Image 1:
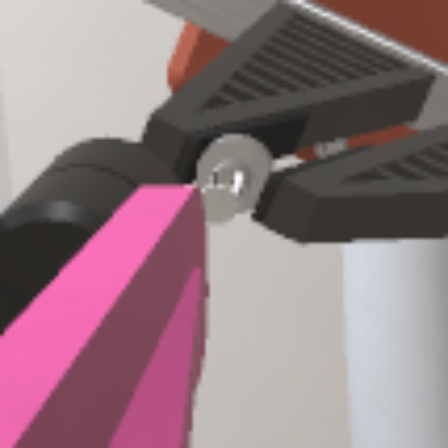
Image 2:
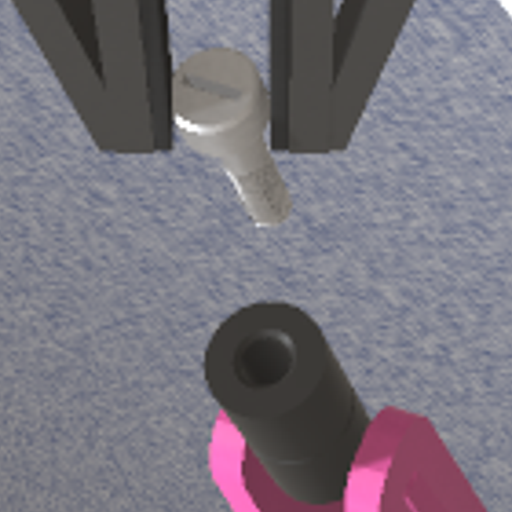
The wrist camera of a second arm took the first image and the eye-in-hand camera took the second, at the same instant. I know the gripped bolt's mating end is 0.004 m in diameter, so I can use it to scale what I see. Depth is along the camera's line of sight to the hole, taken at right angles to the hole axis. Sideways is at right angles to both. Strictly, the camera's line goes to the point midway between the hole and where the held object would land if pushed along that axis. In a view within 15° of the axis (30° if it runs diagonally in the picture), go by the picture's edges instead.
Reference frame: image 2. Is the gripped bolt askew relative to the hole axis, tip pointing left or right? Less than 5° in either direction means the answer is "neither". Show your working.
Tip at (270, 207)
10 mm back along its center line: (241, 148)
If it were straight, that would be at (239, 151)
The difference has a component of 3.0 px right
At about 12.35 px/mm, that's 3.0 / 12.35 = 0.2 mm
Its tail end leans asin(0.2 / 10) = 1° that way, so its tip points left
So: neither
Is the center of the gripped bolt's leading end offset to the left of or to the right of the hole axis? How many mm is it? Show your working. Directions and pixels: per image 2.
Tip at (270, 207), hole at (264, 359)
Gap along the axis ≈ 25.9 mm
Pushed straight in, it lands at (337, 330)
Its miss has a component of 77.5 px right
Scale that way ≈ 10.38 px/mm
Offset = 77.5 / 10.38 = 7.5 mm
So: 7.5 mm right
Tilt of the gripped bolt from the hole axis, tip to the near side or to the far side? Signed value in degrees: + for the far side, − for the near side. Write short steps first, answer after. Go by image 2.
Tip at (270, 207)
10 mm back along its center line: (241, 148)
If it were straight, that would be at (239, 151)
The difference has a component of 1.7 px to the far side
At about 10.58 px/mm, that's 1.7 / 10.58 = 0.2 mm
Its tail end leans asin(0.2 / 10) = 1° that way, so its tip points to the near side
So: -1
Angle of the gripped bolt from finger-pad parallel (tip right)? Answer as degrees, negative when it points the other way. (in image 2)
13
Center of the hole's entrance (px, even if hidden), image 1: (109, 211)
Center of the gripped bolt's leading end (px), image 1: (216, 204)
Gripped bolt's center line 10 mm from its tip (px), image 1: (227, 185)
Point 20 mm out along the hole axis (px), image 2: (207, 270)
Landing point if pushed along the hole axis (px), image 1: (183, 270)
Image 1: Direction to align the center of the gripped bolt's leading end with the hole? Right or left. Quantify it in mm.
7.5 mm left
